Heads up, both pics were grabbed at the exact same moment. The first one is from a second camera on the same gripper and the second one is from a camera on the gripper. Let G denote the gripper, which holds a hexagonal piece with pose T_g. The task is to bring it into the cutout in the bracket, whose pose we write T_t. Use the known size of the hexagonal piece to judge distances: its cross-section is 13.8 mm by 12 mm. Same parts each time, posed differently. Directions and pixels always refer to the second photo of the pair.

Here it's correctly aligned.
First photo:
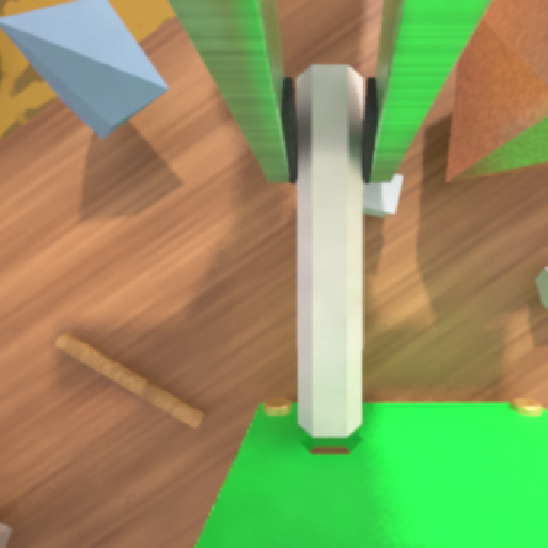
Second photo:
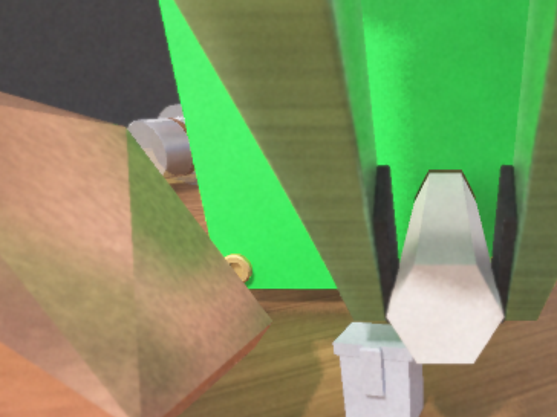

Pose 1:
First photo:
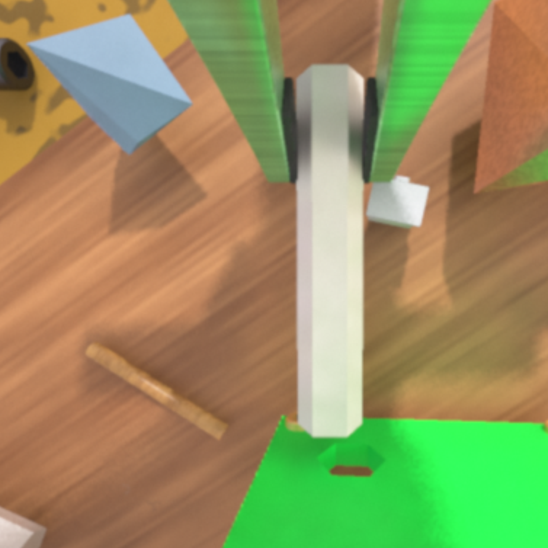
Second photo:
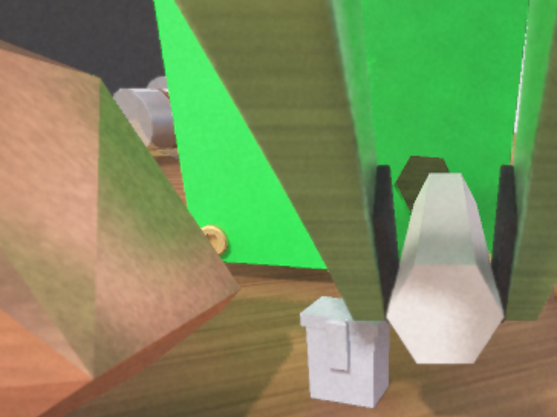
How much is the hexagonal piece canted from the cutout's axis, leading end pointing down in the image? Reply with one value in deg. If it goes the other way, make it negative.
0
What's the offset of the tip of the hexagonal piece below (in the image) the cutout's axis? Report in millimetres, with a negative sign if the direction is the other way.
+2.2
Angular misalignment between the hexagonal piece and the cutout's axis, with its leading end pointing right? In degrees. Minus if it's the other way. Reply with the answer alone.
0
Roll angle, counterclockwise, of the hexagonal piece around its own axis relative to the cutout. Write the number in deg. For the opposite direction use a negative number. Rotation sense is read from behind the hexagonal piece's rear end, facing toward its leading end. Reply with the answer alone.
+4
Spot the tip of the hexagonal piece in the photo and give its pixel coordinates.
(445, 203)
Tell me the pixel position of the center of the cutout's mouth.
(425, 187)

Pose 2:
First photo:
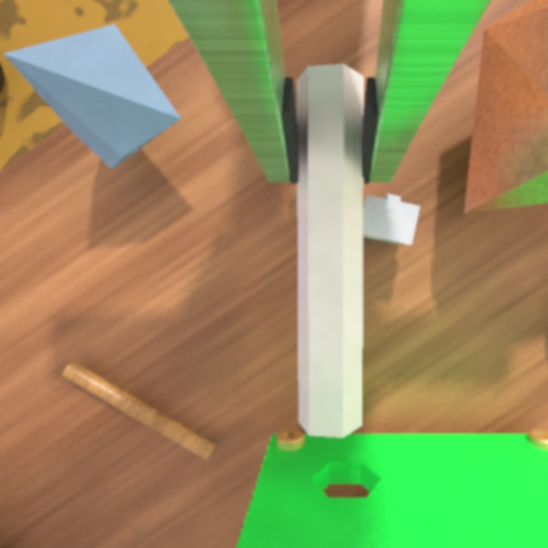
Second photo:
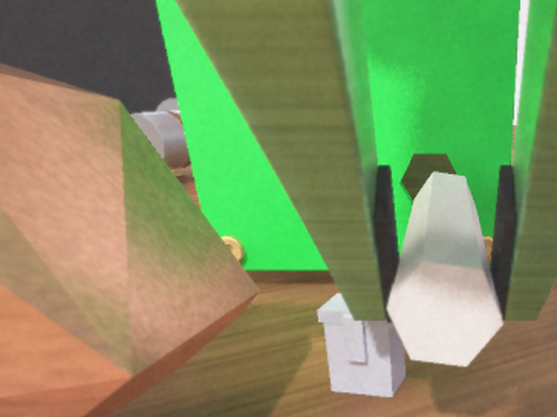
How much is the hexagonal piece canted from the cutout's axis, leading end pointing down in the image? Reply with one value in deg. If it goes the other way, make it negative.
0
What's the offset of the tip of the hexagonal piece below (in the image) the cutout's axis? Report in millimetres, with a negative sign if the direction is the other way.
+2.5
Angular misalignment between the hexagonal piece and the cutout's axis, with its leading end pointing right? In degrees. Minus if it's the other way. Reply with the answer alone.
0
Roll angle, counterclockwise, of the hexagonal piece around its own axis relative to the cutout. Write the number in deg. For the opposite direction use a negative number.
-8
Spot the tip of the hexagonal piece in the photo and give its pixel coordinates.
(445, 203)
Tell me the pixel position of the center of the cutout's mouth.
(430, 183)

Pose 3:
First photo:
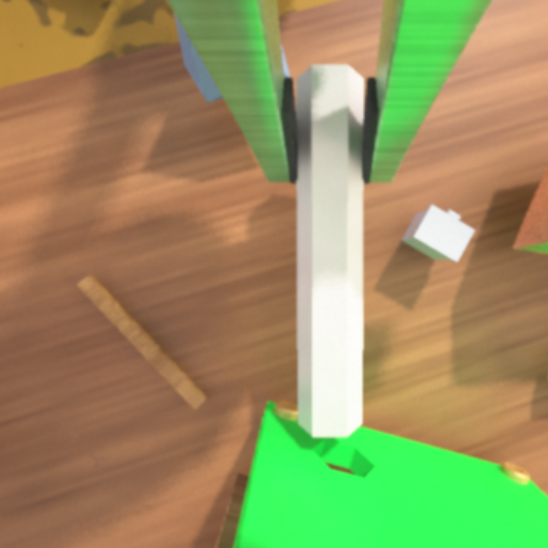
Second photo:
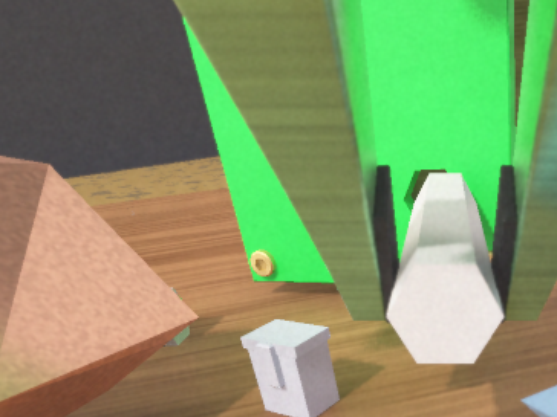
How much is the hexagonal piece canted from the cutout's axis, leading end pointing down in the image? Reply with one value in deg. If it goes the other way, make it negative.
+3
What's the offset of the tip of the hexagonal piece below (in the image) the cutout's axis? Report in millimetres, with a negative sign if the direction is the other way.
-0.9
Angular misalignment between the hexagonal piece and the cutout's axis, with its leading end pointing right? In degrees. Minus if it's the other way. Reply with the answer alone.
-17
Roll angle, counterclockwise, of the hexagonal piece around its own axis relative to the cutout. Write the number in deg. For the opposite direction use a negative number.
-4
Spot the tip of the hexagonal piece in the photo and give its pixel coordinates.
(445, 203)
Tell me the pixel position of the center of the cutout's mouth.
(432, 199)

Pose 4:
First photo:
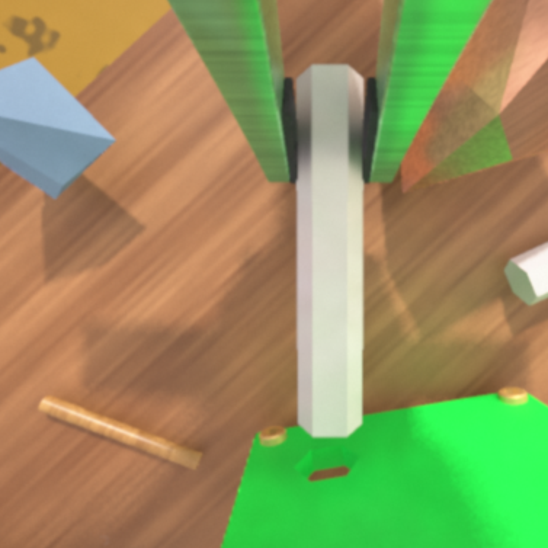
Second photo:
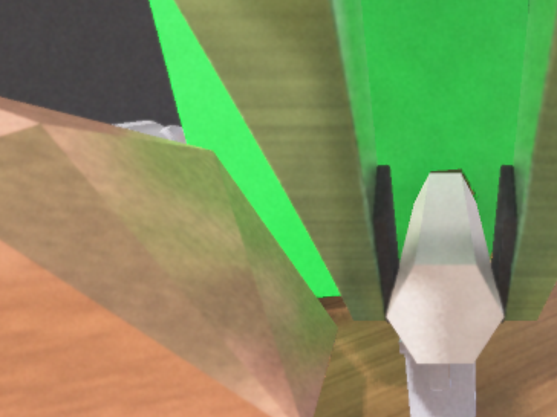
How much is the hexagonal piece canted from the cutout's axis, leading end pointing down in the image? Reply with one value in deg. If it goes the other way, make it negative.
0
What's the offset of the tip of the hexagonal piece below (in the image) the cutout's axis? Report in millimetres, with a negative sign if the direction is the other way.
-0.8
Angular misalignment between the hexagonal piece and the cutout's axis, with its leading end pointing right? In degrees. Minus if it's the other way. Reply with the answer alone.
+8
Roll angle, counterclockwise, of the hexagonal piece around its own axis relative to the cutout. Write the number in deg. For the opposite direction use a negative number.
-3
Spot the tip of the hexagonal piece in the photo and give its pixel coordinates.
(445, 203)
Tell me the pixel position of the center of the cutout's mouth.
(447, 199)

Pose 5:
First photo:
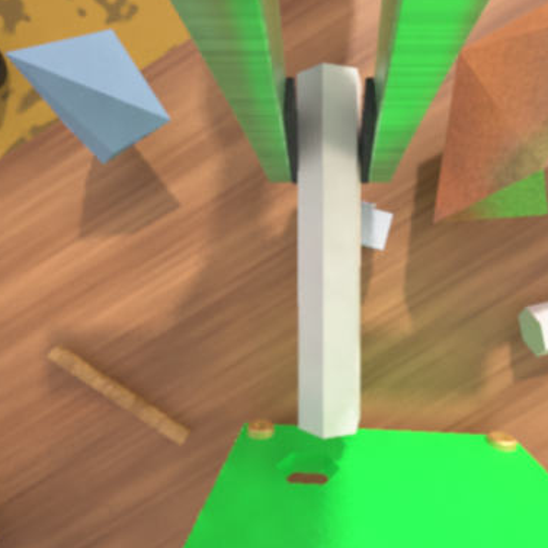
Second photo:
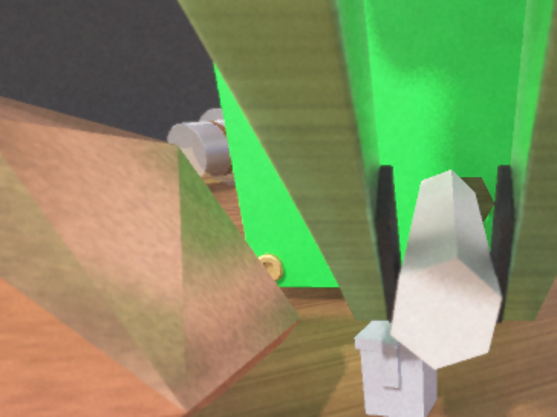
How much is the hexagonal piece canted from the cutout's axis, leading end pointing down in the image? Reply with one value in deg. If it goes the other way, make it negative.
0
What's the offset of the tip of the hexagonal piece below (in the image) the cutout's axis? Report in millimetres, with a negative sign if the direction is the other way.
-2.6
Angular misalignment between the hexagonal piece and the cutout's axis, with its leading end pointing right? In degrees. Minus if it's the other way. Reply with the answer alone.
-3
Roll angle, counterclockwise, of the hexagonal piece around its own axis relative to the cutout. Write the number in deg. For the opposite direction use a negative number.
+19
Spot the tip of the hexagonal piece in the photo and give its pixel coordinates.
(445, 203)
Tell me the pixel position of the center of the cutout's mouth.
(465, 206)
